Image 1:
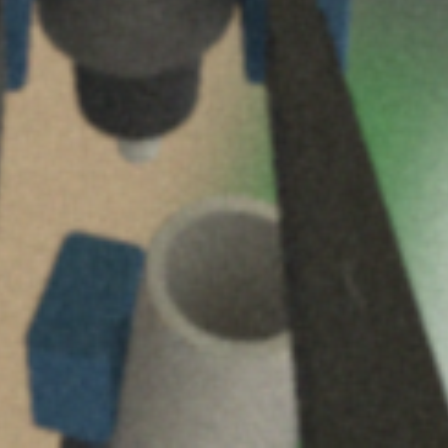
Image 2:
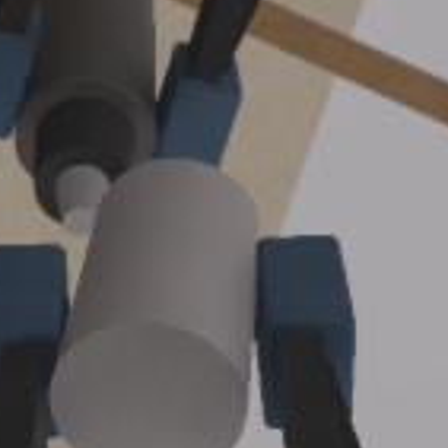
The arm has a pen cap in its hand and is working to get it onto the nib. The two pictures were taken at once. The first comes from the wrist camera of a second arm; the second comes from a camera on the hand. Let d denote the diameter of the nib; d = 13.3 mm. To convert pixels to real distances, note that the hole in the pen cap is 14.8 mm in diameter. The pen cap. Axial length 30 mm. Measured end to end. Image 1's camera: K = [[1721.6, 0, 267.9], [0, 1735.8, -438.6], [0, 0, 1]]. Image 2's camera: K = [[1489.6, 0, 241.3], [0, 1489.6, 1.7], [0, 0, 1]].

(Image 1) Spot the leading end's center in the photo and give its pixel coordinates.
[239, 274]
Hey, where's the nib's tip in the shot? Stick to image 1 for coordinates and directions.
[138, 148]
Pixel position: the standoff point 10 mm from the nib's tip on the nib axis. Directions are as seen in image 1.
[139, 217]
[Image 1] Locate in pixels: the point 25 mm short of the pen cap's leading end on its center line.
[206, 431]
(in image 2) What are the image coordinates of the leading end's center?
[178, 229]
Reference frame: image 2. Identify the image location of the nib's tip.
[80, 222]
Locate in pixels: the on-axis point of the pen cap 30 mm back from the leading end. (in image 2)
[148, 403]
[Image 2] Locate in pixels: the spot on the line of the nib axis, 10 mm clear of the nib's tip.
[77, 271]
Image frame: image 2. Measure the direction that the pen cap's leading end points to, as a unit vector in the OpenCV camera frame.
[0.06, -0.41, 0.91]
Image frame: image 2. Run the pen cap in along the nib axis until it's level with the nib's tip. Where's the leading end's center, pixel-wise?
[176, 186]
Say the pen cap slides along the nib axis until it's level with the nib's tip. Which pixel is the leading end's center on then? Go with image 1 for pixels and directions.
[241, 210]
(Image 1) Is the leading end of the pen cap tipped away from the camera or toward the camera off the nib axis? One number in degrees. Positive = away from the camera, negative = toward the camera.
-1
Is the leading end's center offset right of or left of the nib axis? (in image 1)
Right
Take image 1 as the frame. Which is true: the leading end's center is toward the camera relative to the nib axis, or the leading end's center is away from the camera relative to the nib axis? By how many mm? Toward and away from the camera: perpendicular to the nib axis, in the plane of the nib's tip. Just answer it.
Toward, 7.5 mm
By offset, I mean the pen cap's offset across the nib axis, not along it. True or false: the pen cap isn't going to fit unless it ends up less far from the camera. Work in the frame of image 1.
False
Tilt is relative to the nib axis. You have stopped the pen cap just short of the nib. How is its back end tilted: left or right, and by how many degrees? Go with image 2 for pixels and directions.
Left, 7°
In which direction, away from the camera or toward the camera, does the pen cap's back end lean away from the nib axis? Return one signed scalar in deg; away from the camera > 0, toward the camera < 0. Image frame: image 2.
-1
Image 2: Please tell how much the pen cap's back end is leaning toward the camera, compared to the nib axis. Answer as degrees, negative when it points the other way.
1
